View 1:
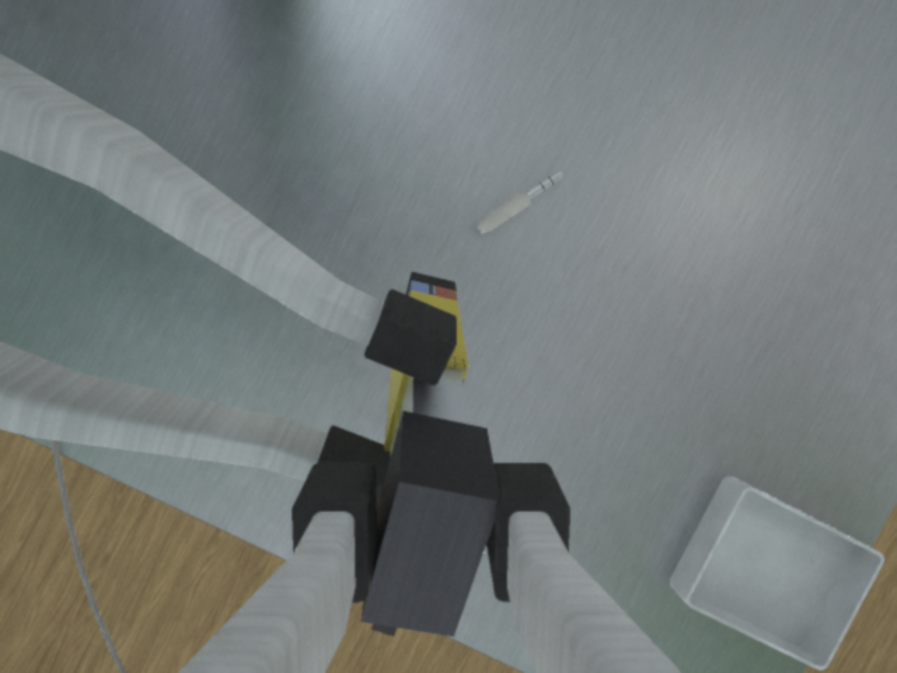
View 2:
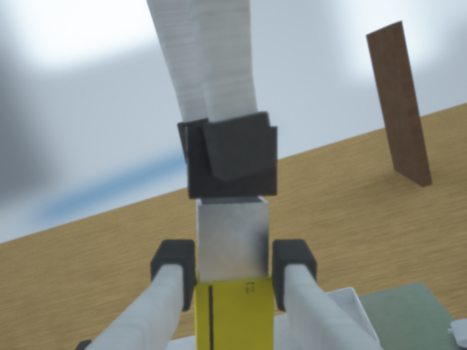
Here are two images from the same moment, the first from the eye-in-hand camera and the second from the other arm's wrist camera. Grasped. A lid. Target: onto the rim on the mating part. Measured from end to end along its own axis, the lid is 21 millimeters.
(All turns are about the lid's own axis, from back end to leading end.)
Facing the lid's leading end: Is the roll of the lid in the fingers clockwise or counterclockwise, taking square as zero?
Counterclockwise
